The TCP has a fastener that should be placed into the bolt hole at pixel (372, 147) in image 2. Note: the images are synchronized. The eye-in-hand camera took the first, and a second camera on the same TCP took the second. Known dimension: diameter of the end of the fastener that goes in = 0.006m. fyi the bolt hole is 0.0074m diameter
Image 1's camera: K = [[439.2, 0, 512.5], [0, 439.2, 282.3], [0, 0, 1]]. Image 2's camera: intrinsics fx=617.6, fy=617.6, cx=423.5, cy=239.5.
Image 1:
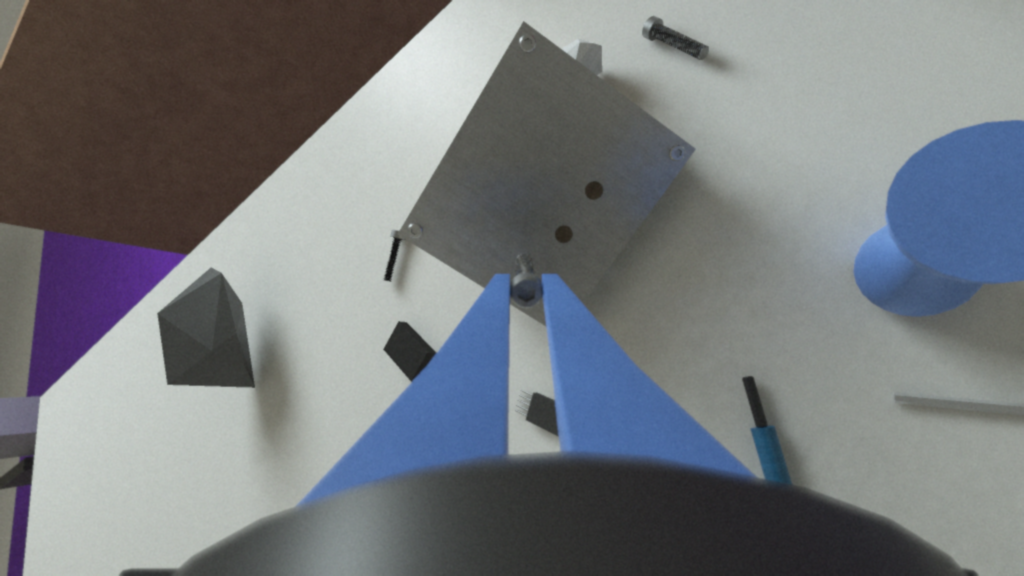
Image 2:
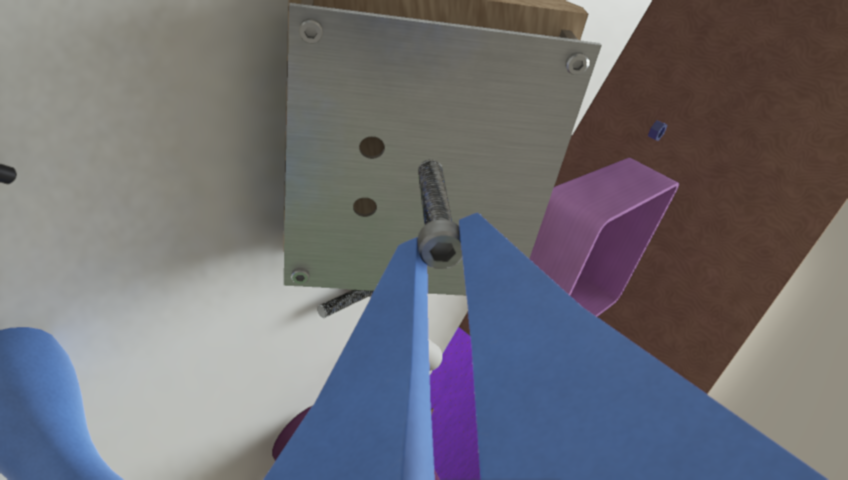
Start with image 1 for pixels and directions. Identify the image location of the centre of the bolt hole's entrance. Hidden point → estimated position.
[563, 234]
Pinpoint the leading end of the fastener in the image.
[524, 261]
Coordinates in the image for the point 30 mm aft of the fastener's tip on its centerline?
[526, 290]
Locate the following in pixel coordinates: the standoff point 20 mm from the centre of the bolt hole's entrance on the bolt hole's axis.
[570, 243]
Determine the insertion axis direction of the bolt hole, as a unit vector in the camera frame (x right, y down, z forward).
[-0.01, -0.27, 0.96]
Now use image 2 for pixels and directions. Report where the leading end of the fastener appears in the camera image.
[430, 169]
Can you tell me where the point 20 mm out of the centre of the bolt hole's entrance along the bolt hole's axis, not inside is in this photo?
[373, 186]
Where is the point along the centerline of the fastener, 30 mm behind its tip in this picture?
[441, 244]
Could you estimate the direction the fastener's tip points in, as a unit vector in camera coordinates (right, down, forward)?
[-0.07, -0.59, 0.81]
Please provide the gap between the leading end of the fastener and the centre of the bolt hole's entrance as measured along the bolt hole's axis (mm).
31 mm
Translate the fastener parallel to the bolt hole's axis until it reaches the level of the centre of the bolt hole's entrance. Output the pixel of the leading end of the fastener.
[420, 110]
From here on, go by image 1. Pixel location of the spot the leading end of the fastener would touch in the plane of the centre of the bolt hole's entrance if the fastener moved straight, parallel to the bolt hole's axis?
[521, 245]
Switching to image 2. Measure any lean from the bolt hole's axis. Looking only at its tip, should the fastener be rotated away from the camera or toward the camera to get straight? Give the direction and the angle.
Toward the camera, 3°
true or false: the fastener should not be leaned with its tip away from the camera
true
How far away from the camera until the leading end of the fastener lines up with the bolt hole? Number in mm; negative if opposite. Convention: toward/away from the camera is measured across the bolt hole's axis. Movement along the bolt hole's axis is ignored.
+10
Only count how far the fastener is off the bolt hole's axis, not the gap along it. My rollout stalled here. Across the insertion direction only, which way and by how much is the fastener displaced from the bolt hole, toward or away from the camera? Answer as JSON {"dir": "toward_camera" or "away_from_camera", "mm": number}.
{"dir": "toward_camera", "mm": 10}
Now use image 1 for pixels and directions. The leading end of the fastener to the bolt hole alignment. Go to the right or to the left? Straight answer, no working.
Right
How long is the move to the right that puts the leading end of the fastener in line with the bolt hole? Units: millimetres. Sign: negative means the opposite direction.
+17
